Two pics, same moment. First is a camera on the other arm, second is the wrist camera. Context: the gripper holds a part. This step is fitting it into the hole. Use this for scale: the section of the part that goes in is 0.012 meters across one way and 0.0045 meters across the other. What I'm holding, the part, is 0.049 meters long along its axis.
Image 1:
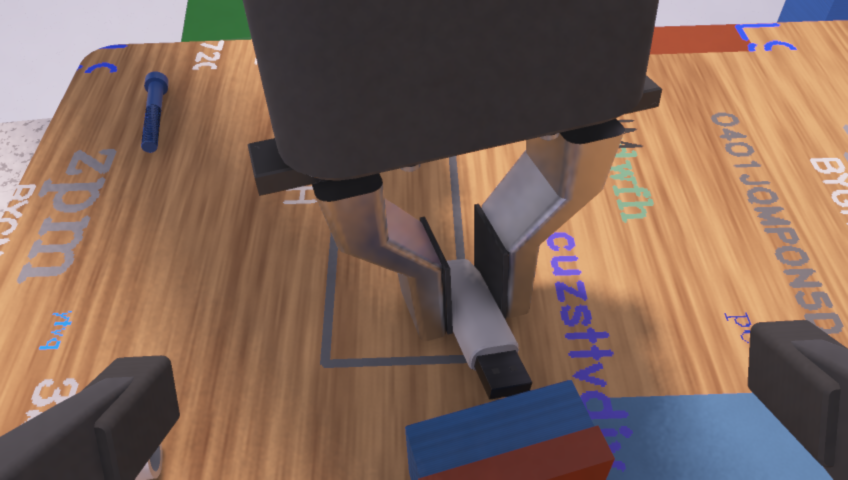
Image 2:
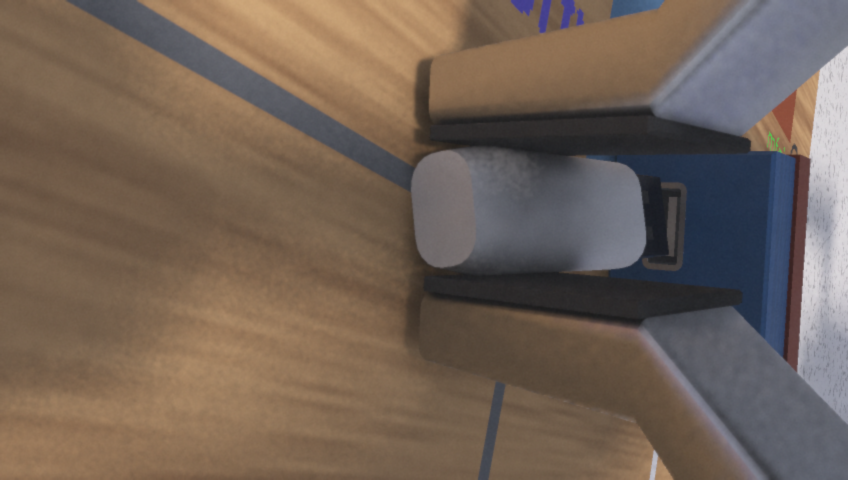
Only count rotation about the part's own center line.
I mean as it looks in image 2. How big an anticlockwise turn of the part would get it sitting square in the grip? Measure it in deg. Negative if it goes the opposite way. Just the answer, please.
-10

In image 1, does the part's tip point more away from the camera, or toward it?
Toward

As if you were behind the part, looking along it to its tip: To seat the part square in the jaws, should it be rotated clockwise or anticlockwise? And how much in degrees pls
Clockwise, 10°

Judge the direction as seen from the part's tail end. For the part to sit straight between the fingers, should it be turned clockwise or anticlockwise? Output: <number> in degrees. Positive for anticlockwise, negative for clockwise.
-10
